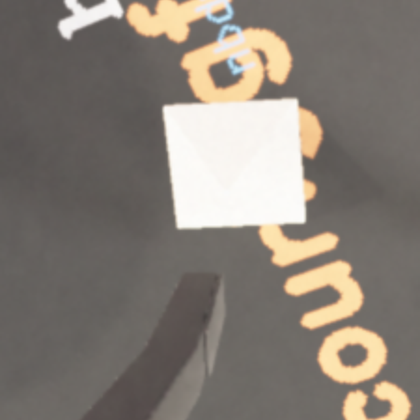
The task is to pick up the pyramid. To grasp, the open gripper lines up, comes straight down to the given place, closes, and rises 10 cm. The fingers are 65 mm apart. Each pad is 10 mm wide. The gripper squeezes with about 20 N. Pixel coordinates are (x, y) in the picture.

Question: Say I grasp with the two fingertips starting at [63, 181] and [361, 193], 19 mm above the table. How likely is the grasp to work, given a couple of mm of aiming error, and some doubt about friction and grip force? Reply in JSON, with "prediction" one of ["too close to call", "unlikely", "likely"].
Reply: {"prediction": "unlikely"}
